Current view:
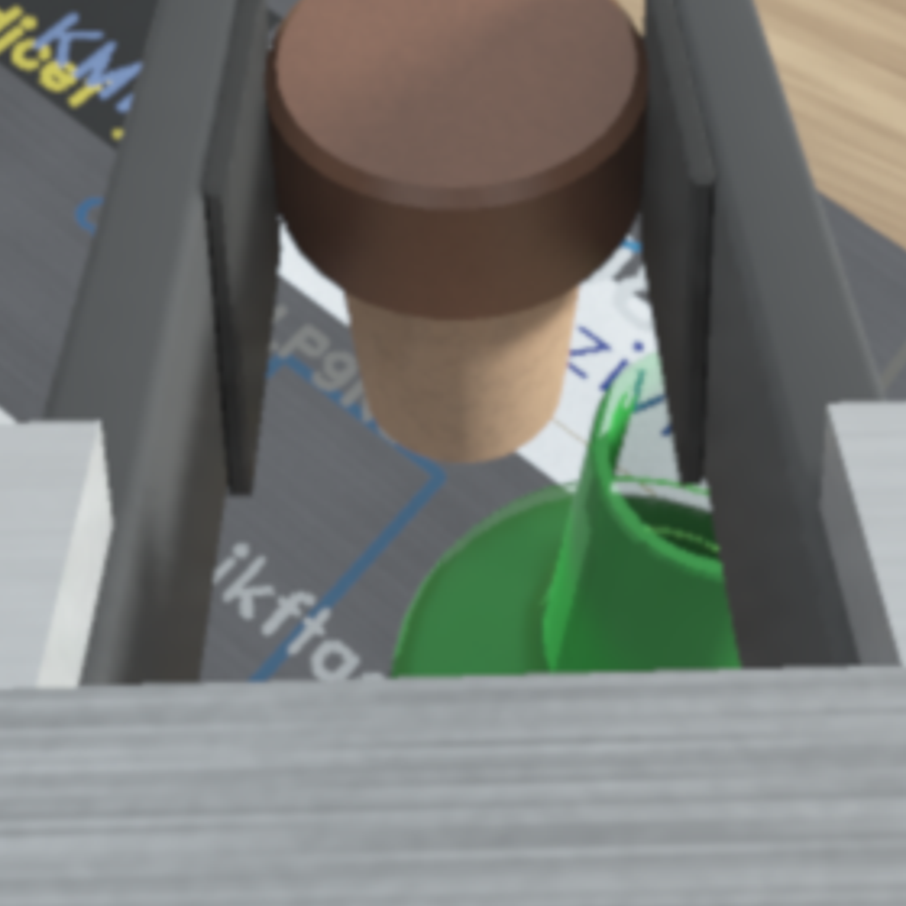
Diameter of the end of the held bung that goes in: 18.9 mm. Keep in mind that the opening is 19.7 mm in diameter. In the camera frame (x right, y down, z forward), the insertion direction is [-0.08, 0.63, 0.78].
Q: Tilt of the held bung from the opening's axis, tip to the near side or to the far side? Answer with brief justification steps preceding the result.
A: Tip at (463, 381)
30 mm back along its center line: (457, 113)
If it were straight, that would be at (497, 152)
The difference has a component of 31.6 px to the far side
At about 11.39 px/mm, that's 31.6 / 11.39 = 2.8 mm
Its tail end leans asin(2.8 / 30) = 5° that way, so its tip points to the near side
Answer: Near side

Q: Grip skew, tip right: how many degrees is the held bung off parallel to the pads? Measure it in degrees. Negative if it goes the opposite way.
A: 0

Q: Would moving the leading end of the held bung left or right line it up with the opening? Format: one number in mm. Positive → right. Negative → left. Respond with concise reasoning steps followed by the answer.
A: Tip at (463, 381), opening at (726, 453)
Gap along the axis ≈ 6.5 mm
Pushed straight in, it lands at (457, 422)
Its miss has a component of 268.1 px left
Scale that way ≈ 12.22 px/mm
Offset = 268.1 / 12.22 = 21.9 mm
Answer: +21.9

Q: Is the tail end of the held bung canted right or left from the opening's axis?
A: Left
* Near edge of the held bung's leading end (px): (438, 460)
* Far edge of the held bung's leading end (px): (487, 307)
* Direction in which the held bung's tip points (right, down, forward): [0.01, 0.72, 0.70]
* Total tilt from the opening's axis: 9°
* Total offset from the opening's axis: 22.2 mm
